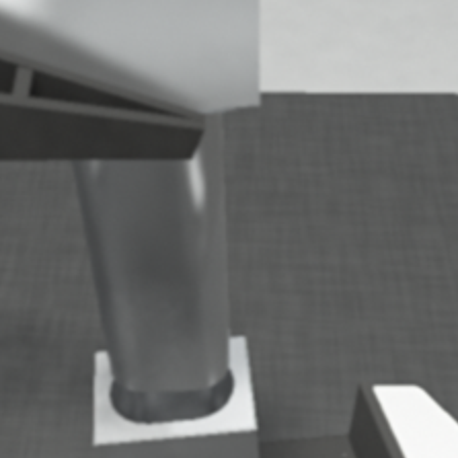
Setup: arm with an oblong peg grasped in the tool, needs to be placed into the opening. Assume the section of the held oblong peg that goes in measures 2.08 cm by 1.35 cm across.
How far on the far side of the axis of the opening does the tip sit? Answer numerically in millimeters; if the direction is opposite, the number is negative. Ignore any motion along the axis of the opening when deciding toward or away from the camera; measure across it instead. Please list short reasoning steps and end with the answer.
Tip at (169, 362), opening at (171, 387)
Gap along the axis ≈ 6.8 mm
Pushed straight in, it lands at (174, 385)
Its miss has a component of 1.2 px away from the camera
Scale that way ≈ 4.45 px/mm
Offset = 1.2 / 4.45 = 0.3 mm
=> 0.3
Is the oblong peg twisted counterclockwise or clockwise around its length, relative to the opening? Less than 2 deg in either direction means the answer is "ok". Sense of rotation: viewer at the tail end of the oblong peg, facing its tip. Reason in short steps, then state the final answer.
Across its tip, its midline runs from (110, 364) to (229, 359)
Matched to the opening, that would run from (110, 366) to (229, 357)
So it's rolled about 3° clockwise
=> clockwise
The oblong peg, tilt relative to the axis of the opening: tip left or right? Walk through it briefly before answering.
Tip at (169, 362)
50 mm back along its center line: (140, 96)
If it were straight, that would be at (122, 118)
The difference has a component of 22.4 px right
At about 7.81 px/mm, that's 22.4 / 7.81 = 2.9 mm
Its tail end leans asin(2.9 / 50) = 3° that way, so its tip points left
=> left
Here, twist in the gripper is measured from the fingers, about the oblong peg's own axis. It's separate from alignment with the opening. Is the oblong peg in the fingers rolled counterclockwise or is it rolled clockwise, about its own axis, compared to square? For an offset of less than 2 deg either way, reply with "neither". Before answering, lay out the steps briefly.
Across its tip, its midline runs from (110, 364) to (229, 359)
Square in the fingers, that would run from (110, 364) to (229, 359)
So it's rolled about 0°
=> neither
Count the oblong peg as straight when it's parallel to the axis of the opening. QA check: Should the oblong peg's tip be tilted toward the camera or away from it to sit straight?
The tip should be tilted 5° away from the camera.
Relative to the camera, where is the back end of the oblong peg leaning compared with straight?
Away from the camera
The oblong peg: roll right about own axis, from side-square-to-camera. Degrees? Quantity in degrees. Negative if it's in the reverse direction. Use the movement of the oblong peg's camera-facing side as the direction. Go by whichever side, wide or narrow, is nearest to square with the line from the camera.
-6
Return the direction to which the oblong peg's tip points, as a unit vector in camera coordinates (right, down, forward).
[0.13, 0.68, 0.72]
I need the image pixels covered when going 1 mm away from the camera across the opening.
4.5
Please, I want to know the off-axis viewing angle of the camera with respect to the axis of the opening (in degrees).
37
